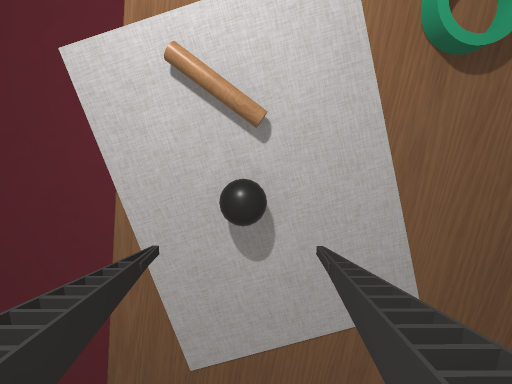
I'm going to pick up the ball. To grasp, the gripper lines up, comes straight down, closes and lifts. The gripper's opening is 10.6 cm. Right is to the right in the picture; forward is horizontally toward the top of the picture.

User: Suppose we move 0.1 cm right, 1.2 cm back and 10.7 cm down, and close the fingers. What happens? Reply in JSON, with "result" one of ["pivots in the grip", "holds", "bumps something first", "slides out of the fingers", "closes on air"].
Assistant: {"result": "slides out of the fingers"}

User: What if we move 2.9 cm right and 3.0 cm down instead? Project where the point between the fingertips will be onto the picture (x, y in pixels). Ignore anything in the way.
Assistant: (277, 234)

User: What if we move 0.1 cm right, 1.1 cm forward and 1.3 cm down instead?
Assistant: (239, 227)
